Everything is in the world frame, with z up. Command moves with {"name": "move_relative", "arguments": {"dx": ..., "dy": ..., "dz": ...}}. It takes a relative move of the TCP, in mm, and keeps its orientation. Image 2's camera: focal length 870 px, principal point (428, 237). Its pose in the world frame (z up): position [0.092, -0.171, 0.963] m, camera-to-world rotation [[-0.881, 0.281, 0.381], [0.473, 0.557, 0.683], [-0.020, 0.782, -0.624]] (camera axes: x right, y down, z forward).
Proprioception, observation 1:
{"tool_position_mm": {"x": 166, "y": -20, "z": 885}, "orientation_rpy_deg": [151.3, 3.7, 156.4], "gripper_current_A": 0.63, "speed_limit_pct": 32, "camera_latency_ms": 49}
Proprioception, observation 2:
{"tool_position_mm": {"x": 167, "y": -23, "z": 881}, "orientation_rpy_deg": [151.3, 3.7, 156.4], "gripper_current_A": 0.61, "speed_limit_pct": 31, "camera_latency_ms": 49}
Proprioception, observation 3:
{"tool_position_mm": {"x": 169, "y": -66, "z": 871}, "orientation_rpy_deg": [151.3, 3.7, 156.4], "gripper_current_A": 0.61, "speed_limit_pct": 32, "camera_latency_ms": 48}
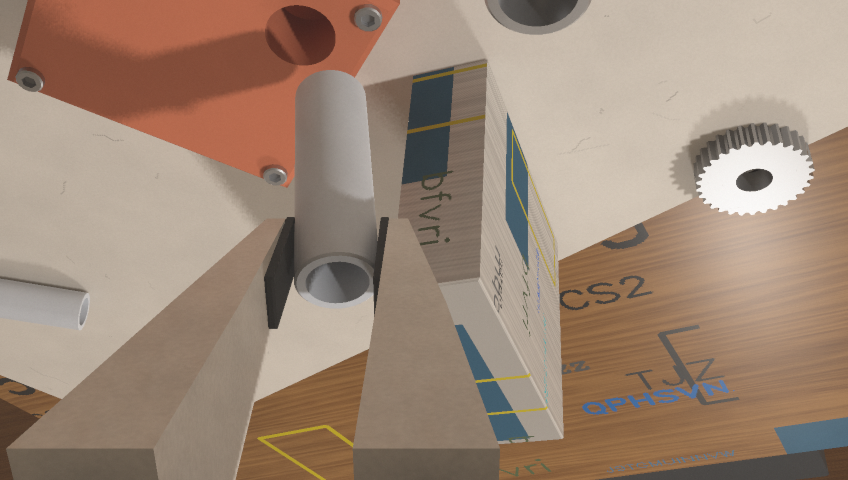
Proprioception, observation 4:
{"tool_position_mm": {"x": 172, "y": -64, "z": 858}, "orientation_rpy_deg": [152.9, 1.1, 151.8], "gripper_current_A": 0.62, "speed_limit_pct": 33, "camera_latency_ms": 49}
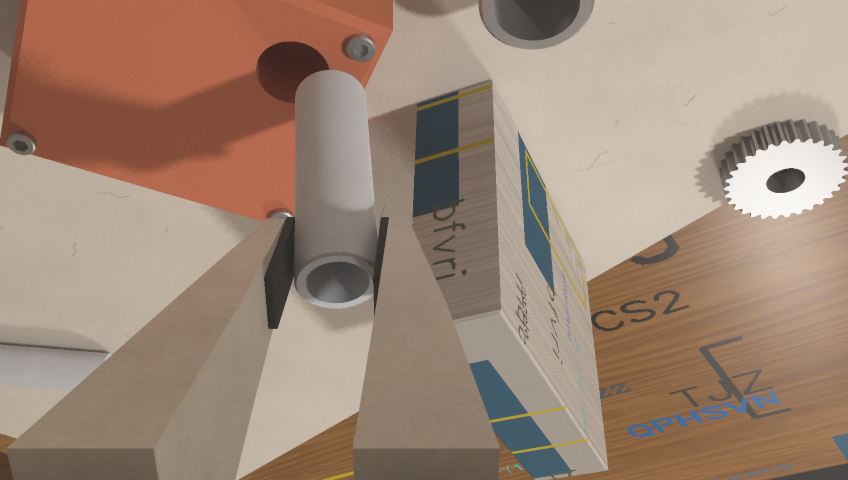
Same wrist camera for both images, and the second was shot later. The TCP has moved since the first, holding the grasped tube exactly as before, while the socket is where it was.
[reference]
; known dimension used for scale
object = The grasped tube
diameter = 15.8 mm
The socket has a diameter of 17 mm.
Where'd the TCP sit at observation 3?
{"x": 169, "y": -66, "z": 871}
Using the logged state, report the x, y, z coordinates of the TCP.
{"x": 172, "y": -64, "z": 858}
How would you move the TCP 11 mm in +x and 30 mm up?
{"name": "move_relative", "arguments": {"dx": 11, "dy": 0, "dz": 30}}
